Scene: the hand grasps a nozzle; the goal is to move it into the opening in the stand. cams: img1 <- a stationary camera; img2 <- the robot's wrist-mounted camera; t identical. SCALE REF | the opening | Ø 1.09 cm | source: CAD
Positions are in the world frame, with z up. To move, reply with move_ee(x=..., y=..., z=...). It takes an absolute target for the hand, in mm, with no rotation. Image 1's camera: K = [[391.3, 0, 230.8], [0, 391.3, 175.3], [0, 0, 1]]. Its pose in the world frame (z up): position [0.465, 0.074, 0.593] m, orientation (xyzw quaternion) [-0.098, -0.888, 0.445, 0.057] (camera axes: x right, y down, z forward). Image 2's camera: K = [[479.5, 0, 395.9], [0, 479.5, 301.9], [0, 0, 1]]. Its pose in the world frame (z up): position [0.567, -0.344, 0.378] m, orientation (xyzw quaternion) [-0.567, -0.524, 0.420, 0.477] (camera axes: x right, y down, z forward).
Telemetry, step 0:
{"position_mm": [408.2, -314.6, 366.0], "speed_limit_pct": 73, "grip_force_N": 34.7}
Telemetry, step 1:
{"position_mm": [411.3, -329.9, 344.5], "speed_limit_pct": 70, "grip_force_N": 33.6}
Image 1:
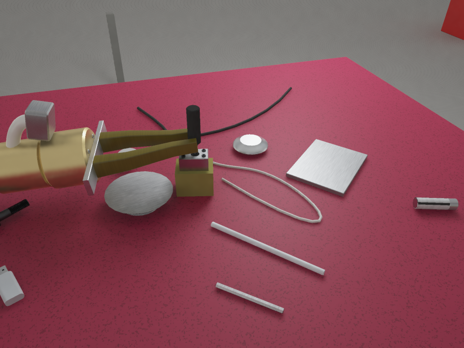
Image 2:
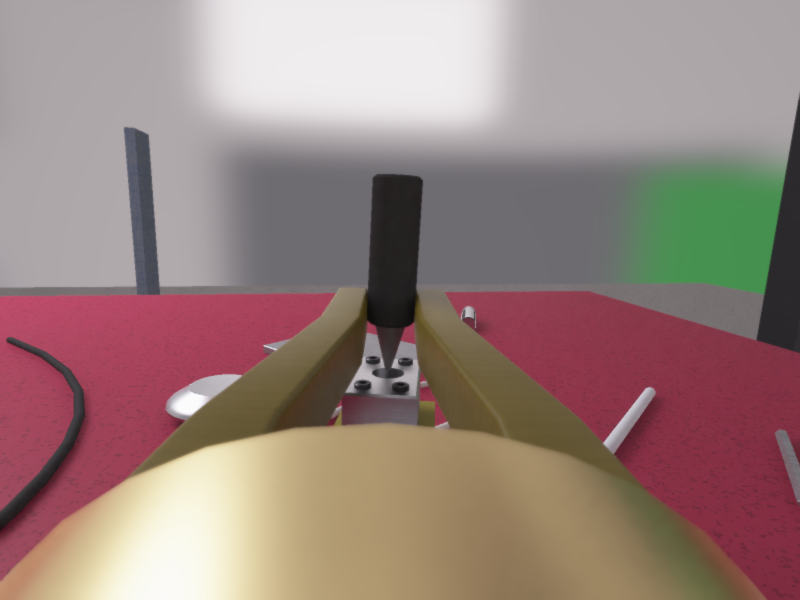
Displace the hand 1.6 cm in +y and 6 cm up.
move_ee(x=411.3, y=-313.9, z=404.5)

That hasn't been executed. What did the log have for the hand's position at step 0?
[408.2, -314.6, 366.0]

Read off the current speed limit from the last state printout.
70%
